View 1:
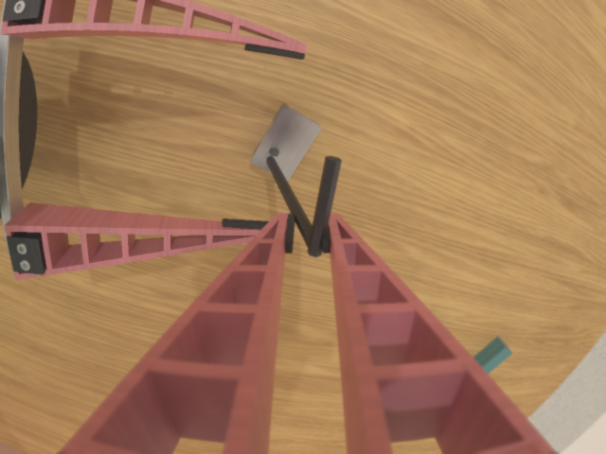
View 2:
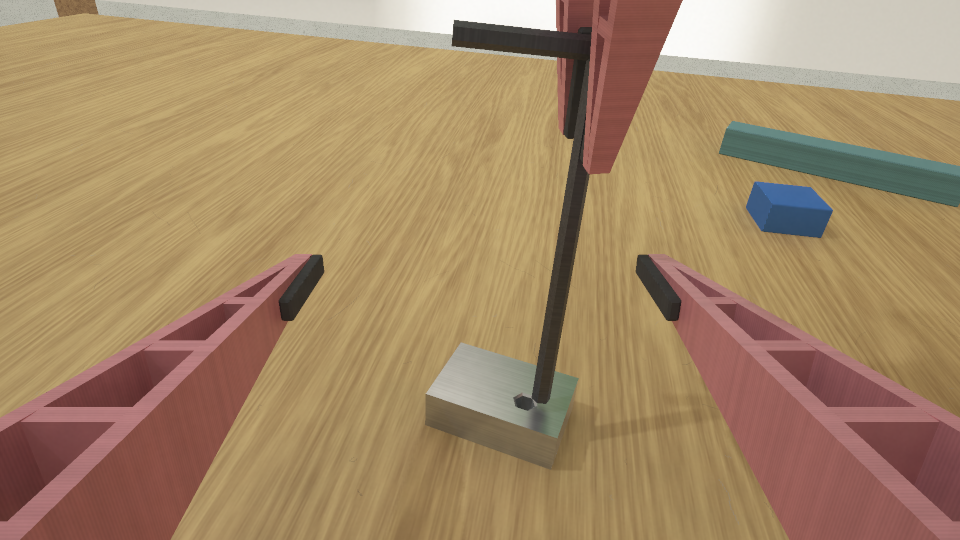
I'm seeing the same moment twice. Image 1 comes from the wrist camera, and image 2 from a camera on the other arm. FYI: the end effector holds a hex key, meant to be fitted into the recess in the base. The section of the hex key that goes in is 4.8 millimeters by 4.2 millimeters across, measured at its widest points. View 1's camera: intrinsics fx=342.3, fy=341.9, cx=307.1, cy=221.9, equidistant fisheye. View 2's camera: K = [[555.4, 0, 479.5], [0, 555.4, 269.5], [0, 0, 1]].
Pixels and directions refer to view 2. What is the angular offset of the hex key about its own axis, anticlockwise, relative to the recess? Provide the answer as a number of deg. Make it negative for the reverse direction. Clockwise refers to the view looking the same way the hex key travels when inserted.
+23

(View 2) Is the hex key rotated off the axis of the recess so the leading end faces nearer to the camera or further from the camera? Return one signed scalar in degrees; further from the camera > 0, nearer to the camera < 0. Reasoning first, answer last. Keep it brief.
Leading end at (540, 399)
50 mm back along its center line: (572, 213)
If it were straight, that would be at (569, 226)
The difference has a component of 16.1 px further from the camera
At about 2.0 px/mm, that's 16.1 / 2.0 = 8.0 mm
Its tail end leans asin(8.0 / 50) = 9° that way, so its leading end points nearer to the camera
=> -9

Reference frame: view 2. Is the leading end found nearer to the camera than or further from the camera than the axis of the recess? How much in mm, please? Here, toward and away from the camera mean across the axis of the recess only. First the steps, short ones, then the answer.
View 2: leading end at (540, 399), recess at (525, 401)
View 1: leading end at (270, 159), recess at (273, 152)
Let g be the gap along the axis, d the offset away from view 2's camera, and s the offset to the right in view 2
s ≈ 3.8 mm
In view 2 it looks 1.2 mm out along the axis: 0.71 g + 0.7 d - 0.01 s = 1.2
In view 1 it looks -2.4 mm across the axis (right is positive): 0.9 d - 0.44 s = -2.4
Solving: g = 2.5 mm, d = -0.8 mm
=> nearer, 0.8 mm

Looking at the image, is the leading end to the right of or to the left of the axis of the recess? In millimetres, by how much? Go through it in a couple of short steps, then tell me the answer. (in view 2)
Leading end at (540, 399), recess at (525, 401)
Gap along the axis ≈ 2.5 mm
Pushed straight in, it lands at (539, 406)
Its miss has a component of 14.8 px to the right
Scale that way ≈ 3.87 px/mm
Offset = 14.8 / 3.87 = 3.8 mm
=> right, 3.8 mm
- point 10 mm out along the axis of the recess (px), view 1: (274, 157)
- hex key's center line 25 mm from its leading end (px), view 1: (279, 177)
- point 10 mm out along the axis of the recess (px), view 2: (529, 372)
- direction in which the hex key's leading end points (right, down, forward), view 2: [-0.10, 0.92, 0.38]
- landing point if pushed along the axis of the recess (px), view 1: (270, 158)

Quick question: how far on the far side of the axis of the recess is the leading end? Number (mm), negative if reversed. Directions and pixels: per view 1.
+3.2

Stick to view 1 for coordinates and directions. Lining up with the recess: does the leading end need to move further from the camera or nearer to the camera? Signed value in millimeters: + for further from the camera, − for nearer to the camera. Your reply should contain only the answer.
-3.2
